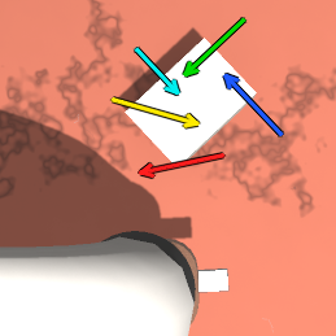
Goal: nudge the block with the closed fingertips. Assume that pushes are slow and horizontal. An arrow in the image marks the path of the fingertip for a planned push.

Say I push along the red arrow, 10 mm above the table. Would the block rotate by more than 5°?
Yes

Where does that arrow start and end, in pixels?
From [222, 155] to [141, 172]
